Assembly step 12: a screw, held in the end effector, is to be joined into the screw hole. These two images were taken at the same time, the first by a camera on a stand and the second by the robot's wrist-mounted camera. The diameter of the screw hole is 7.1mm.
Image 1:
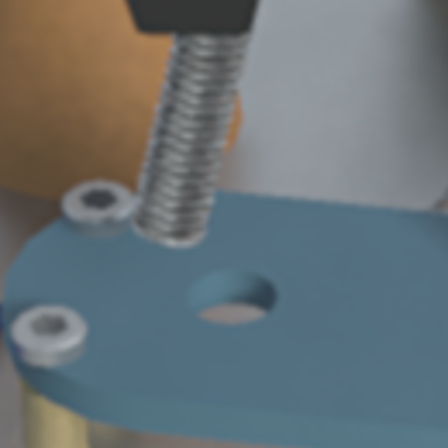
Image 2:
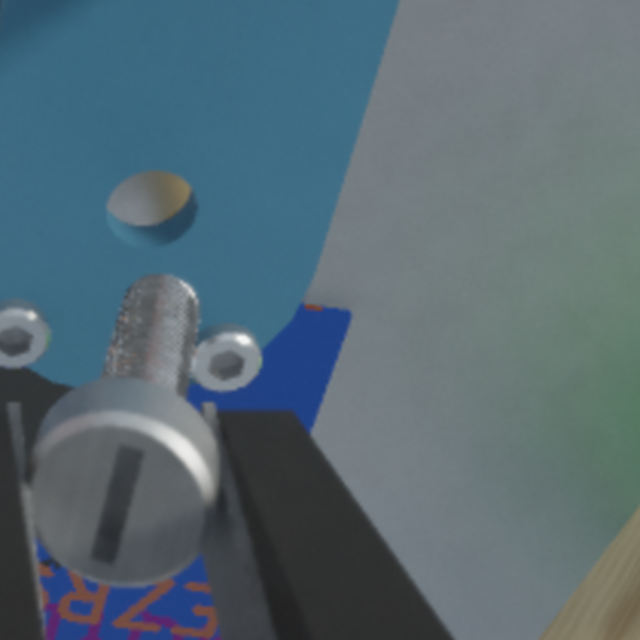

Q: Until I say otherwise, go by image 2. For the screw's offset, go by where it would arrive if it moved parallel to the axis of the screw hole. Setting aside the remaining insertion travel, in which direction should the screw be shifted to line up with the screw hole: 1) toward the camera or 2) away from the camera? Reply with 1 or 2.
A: 1

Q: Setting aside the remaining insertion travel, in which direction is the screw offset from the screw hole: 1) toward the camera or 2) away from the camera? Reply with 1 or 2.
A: 2

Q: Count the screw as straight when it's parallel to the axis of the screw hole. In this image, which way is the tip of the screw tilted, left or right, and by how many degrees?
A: Right, 10 degrees

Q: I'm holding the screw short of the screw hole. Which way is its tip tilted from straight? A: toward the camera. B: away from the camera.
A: B
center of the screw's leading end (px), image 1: x=166, y=232
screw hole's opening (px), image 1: x=232, y=296
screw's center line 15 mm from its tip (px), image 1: x=208, y=52
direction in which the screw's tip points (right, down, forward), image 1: [-0.23, 0.88, 0.41]
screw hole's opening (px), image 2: x=151, y=209
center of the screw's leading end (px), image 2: x=160, y=308
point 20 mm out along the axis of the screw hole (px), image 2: x=193, y=367
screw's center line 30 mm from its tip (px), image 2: x=119, y=494
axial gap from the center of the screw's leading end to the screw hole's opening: 6 mm
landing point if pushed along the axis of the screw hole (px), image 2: x=149, y=263
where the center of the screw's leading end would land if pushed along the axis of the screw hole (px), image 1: x=168, y=296
